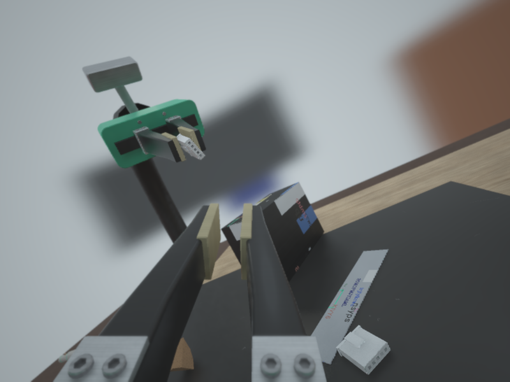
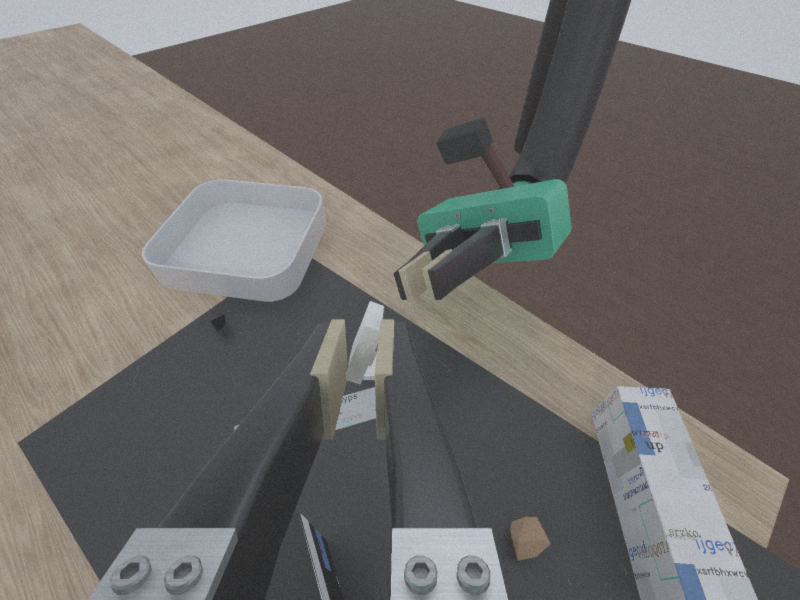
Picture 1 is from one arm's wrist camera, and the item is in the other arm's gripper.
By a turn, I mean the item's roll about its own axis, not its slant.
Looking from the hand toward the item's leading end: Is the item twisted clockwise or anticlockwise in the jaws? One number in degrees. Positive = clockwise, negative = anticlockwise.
22
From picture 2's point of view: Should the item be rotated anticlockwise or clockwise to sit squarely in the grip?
anticlockwise
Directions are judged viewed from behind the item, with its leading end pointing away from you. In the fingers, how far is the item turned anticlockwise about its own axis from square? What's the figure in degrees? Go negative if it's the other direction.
-22
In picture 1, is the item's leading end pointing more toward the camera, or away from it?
toward
